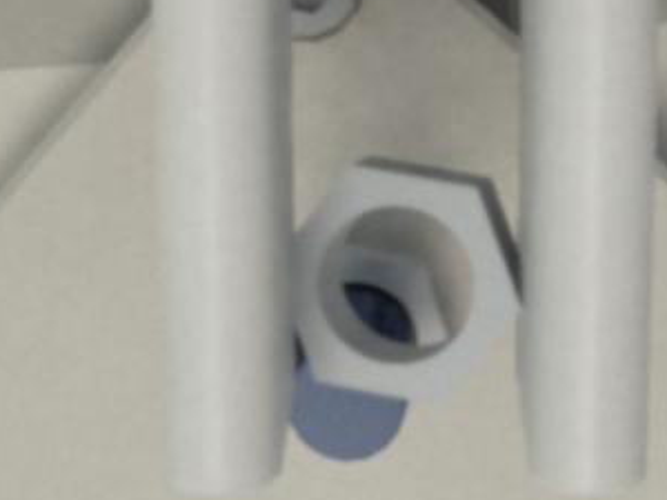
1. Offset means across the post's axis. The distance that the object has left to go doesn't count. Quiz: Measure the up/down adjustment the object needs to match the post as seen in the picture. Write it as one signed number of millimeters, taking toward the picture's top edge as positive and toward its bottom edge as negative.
-7.3 mm
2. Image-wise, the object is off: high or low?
High
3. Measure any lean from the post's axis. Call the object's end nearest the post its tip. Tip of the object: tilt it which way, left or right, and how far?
9° to the left
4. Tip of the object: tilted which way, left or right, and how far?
9° to the right
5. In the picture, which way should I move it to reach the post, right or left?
left
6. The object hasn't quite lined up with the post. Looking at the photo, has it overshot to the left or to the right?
It has overshot to the right.
